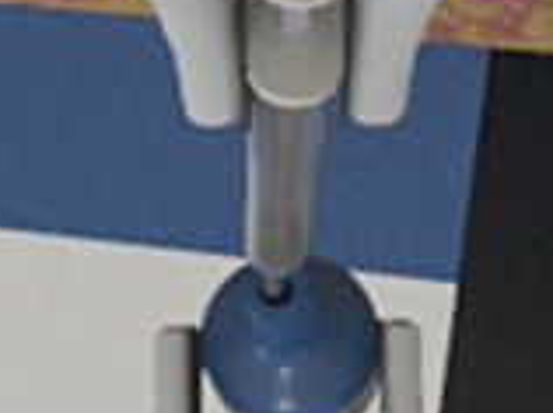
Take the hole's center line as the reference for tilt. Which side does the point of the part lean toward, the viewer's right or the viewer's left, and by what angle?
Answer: The viewer's left, 7°

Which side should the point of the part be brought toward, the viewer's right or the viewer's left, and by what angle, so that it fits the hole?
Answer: The viewer's right, 7°

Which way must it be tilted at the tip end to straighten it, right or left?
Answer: right
